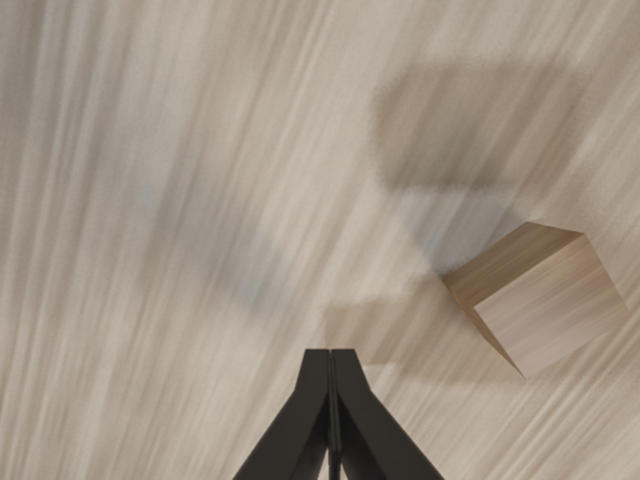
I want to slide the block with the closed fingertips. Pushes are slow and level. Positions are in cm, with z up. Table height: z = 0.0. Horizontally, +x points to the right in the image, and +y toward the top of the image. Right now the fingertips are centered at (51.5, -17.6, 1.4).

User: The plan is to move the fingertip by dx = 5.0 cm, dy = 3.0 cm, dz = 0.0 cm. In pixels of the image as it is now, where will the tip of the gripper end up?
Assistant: (499, 287)

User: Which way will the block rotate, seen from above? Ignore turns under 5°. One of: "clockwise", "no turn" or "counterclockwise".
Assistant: clockwise
